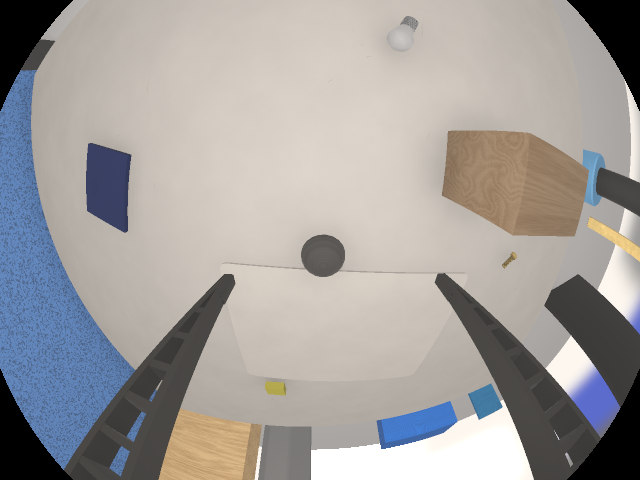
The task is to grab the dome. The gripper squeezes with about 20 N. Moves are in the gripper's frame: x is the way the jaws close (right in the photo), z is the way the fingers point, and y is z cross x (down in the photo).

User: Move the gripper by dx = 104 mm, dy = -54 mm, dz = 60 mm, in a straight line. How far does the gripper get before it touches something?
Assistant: About 55 mm
